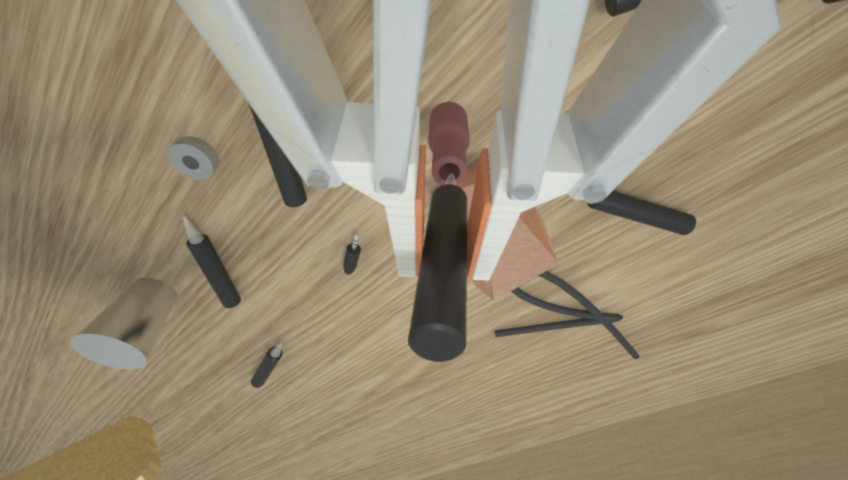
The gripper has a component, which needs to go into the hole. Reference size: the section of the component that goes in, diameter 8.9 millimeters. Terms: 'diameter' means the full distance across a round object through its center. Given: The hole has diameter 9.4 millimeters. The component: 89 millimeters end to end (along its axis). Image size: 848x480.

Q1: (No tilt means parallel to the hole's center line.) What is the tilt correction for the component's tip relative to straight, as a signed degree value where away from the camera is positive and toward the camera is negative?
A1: -6°

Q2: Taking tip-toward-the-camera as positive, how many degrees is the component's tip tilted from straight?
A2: -6 degrees

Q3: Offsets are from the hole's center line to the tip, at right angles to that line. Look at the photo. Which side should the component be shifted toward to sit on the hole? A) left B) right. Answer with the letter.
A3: A
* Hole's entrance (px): (449, 172)
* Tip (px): (451, 175)
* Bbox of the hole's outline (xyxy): [438, 162, 460, 181]
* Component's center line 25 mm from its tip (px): (448, 205)
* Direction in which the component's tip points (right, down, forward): [0.08, -0.60, 0.80]
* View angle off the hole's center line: 32 deg
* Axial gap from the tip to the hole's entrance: 1 mm
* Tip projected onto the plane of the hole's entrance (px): (451, 173)
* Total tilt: 6 deg
